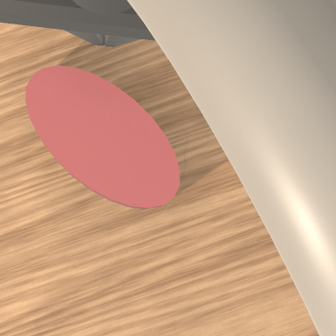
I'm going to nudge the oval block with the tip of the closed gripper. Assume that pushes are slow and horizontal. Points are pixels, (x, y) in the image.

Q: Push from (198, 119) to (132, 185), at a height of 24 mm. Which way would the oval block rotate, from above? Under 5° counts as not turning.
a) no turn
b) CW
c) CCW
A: b
